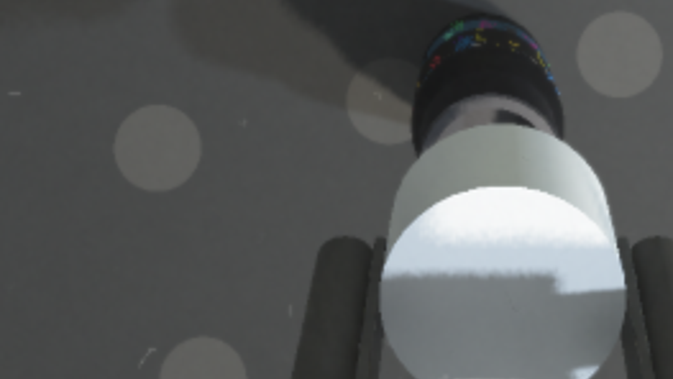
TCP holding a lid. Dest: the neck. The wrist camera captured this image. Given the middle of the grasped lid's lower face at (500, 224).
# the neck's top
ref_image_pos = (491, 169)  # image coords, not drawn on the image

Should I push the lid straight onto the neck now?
No. Swing the lid's back end 10° nearer to the camera, pivoting on its leading end. Shift the lid 0.7 mm to the left and 4.0 mm further from the camera. Then slide it straight on.
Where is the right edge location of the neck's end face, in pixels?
(562, 163)
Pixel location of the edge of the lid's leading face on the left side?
(392, 232)
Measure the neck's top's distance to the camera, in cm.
19.0 cm
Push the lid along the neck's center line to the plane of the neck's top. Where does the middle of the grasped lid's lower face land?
(493, 147)
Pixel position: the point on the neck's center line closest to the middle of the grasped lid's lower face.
(497, 252)
